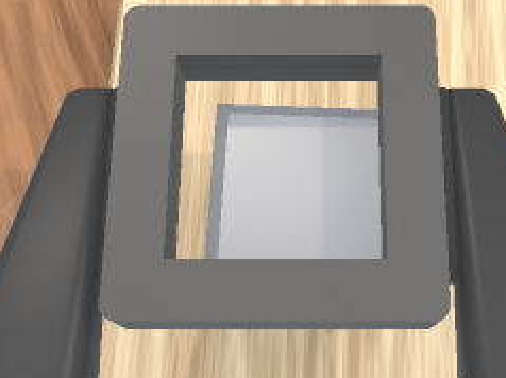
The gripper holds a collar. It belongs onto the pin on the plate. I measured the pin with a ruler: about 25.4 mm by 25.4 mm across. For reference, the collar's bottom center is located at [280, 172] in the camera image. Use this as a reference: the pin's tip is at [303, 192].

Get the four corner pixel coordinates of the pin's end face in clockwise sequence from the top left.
[228, 113], [385, 118], [383, 276], [216, 270]

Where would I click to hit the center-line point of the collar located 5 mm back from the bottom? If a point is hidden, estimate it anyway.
[278, 161]

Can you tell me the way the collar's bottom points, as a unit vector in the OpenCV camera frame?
[0.01, 0.34, 0.94]

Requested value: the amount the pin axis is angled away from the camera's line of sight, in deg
14.1 degrees

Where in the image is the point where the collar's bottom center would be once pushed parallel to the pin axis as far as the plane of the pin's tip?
[280, 175]

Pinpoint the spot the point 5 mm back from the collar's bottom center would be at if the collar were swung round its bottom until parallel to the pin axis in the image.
[278, 161]

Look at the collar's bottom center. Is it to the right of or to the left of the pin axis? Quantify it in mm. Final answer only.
left, 3.1 mm

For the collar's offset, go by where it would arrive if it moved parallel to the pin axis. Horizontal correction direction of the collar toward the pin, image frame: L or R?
R

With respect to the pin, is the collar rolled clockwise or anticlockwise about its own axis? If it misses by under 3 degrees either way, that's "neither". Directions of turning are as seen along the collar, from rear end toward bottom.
neither

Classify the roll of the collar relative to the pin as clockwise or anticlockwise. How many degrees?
anticlockwise, 2.2 degrees

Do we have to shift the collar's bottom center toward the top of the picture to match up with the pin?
no

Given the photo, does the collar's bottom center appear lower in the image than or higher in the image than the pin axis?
higher
